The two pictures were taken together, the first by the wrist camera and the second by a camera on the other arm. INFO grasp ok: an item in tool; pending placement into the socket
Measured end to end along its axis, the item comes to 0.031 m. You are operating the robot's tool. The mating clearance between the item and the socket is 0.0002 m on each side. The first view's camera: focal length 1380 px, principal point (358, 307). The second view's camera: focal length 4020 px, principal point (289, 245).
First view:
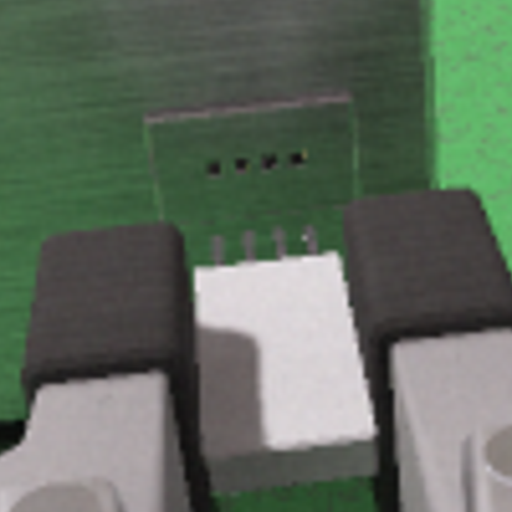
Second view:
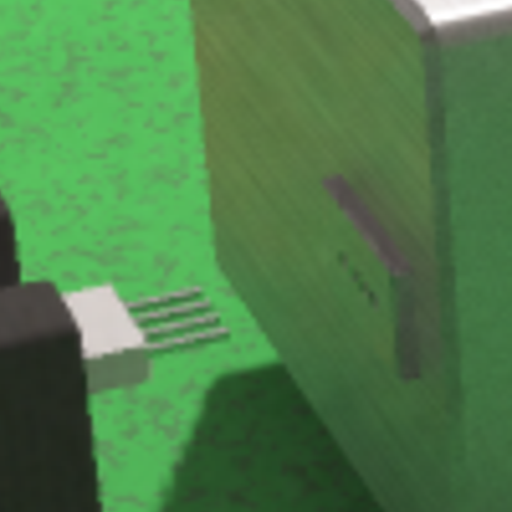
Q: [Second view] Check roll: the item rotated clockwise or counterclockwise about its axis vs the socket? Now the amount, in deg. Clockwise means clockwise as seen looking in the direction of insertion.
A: 0.0°

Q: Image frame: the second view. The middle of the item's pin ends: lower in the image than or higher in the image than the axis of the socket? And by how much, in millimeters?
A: 0.0 mm
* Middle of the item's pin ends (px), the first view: (263, 233)
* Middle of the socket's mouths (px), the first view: (255, 164)
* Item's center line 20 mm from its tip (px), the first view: (280, 370)
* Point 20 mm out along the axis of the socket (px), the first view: (269, 277)
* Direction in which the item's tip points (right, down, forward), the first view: [-0.12, -0.53, 0.84]
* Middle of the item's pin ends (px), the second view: (214, 312)
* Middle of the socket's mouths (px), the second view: (358, 279)
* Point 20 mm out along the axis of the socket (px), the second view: (133, 330)
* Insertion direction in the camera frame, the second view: [0.95, -0.21, 0.24]
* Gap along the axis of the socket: 12.8 mm
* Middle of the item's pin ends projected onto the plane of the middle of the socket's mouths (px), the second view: (358, 279)
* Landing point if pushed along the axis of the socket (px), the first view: (255, 165)
